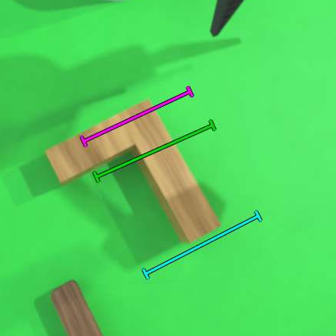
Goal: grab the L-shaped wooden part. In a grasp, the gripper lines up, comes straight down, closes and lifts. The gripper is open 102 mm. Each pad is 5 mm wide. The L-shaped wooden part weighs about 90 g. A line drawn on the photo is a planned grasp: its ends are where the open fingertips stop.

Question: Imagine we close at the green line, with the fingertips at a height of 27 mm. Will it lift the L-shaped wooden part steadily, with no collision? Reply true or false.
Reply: true
